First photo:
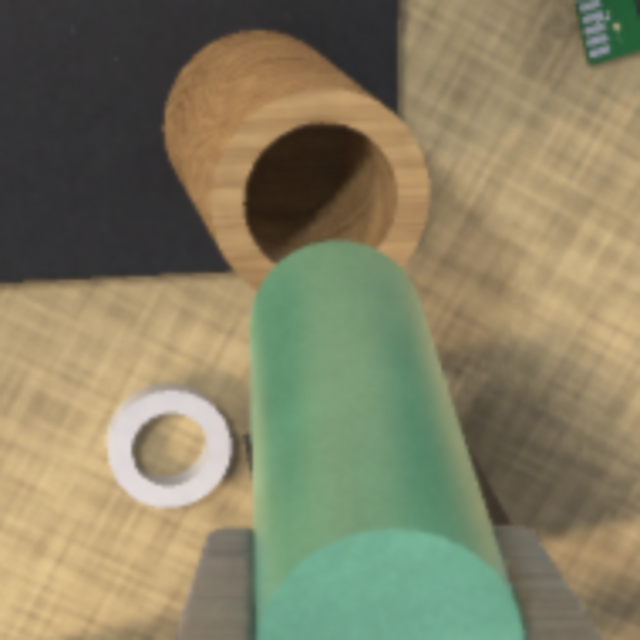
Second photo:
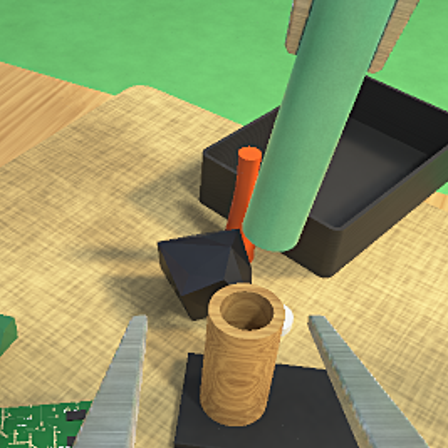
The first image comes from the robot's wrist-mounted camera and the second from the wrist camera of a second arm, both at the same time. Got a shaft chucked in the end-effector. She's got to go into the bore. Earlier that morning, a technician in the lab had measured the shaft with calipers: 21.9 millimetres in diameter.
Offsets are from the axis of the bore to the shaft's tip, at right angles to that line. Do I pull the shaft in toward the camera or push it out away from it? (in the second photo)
Pull it in toward the camera, 8.4 mm.
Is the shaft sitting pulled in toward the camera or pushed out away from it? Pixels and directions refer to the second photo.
Pushed out away from the camera, 8.4 mm.
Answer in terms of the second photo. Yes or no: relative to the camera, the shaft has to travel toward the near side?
Yes
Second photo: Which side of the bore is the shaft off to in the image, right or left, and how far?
Right, 4.1 mm
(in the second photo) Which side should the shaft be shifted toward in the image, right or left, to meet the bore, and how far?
Left, 4.1 mm
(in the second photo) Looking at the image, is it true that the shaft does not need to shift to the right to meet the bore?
Yes
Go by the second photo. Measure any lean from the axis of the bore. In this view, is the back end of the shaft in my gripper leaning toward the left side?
No
